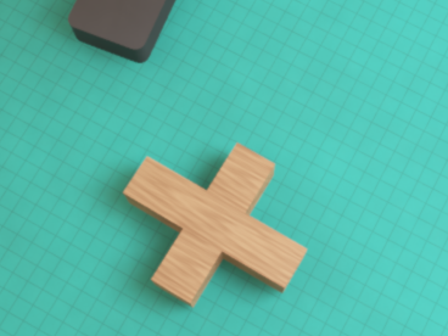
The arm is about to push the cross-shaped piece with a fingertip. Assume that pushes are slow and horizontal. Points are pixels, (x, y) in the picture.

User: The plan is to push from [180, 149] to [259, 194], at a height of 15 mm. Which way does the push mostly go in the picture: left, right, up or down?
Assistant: right

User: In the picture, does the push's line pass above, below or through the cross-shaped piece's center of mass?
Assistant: Above it

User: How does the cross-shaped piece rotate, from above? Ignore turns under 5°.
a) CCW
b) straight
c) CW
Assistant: c
